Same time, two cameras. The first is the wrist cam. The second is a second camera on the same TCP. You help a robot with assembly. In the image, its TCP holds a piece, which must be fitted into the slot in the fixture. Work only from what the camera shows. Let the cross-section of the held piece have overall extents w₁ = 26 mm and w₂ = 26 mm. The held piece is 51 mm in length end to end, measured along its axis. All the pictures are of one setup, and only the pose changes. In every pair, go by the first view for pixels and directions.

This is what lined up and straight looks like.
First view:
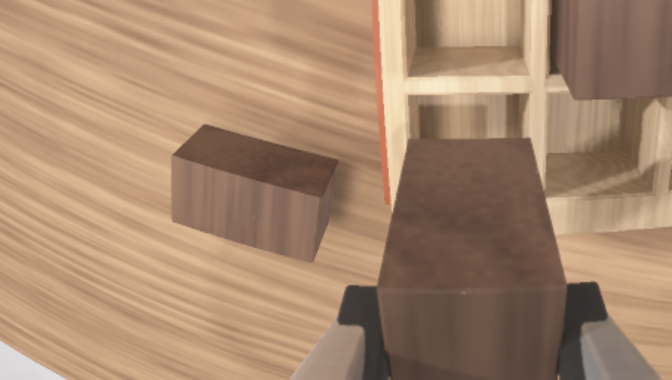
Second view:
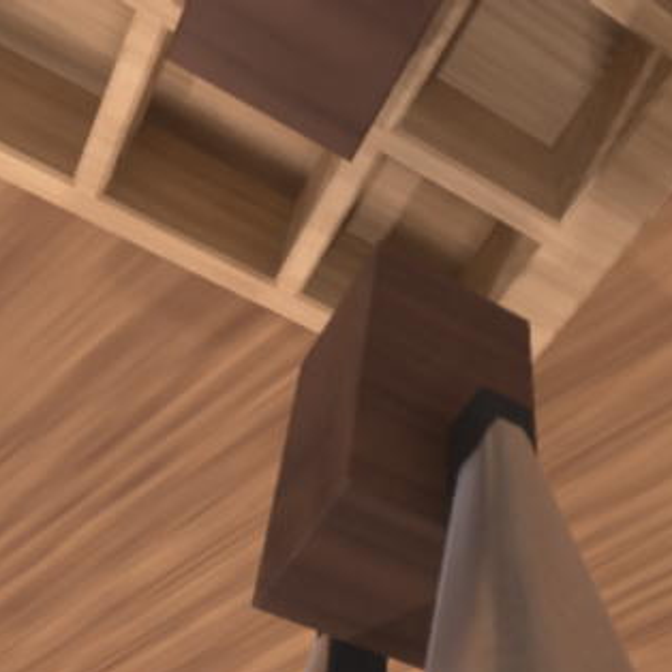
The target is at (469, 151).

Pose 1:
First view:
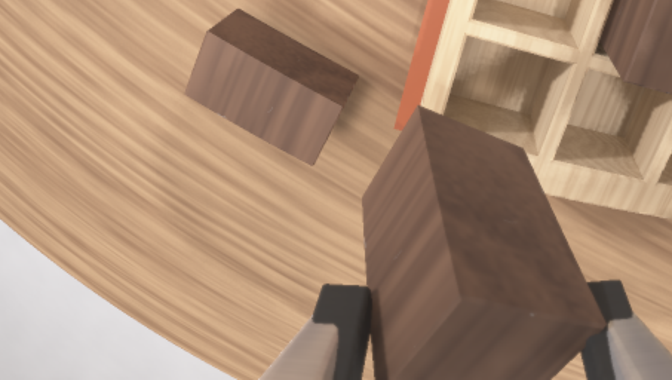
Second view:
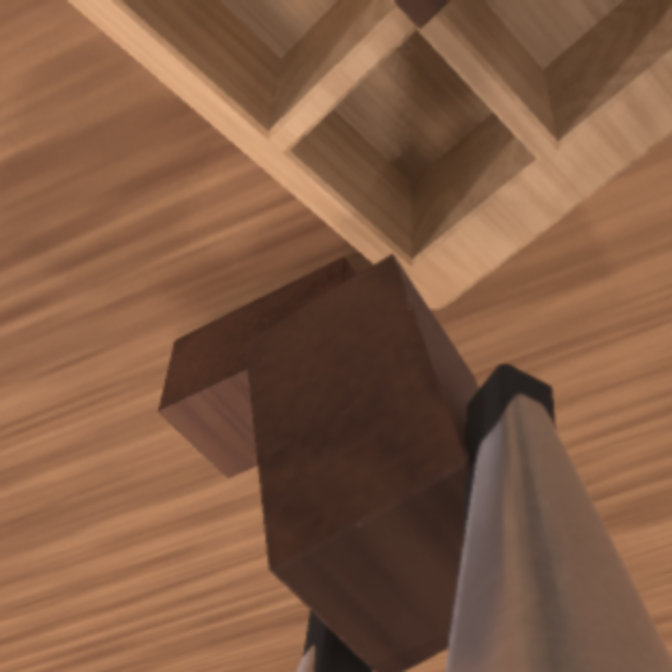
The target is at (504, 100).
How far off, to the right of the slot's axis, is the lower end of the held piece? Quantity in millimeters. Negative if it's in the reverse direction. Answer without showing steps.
-15.0
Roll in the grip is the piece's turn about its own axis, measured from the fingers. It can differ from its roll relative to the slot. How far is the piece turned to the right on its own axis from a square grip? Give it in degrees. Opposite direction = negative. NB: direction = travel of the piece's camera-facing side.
31
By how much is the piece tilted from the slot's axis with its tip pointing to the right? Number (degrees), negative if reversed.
-11
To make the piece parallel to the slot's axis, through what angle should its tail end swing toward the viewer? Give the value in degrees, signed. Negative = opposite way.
5
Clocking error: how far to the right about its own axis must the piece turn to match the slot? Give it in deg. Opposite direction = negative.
-15
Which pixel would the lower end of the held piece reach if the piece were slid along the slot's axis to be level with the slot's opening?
(450, 97)

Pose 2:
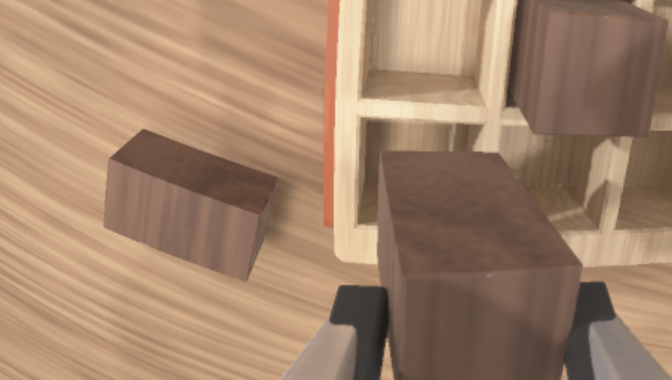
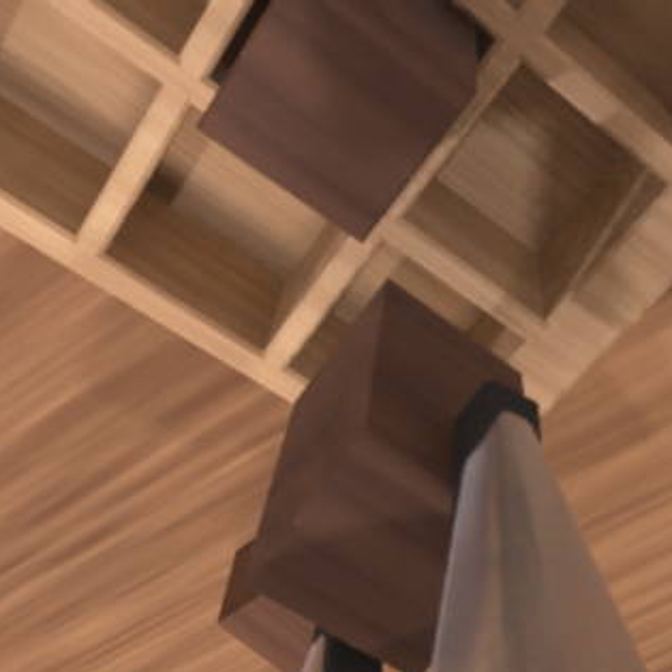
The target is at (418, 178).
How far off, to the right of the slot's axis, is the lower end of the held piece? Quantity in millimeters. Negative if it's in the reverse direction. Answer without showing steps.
3.6
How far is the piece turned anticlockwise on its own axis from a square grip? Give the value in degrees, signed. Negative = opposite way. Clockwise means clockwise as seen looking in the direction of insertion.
-5
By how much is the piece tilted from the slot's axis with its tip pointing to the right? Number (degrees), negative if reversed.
-6
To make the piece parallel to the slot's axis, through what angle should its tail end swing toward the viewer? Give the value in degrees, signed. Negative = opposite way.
-3
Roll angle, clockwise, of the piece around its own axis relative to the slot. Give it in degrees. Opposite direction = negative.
0
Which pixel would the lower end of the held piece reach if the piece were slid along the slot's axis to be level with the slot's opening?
(433, 174)
